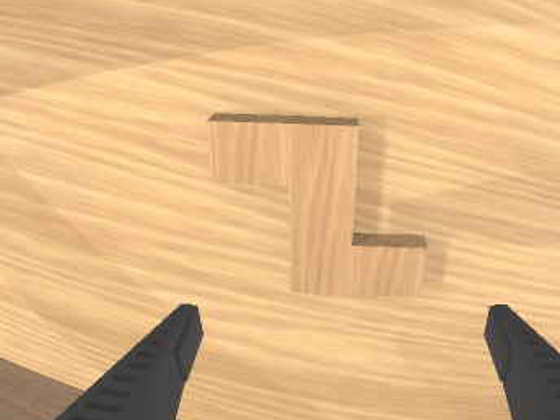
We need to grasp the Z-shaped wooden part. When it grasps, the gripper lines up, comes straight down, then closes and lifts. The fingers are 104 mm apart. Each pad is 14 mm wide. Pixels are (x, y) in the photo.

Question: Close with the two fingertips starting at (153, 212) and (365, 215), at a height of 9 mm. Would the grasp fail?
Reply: No
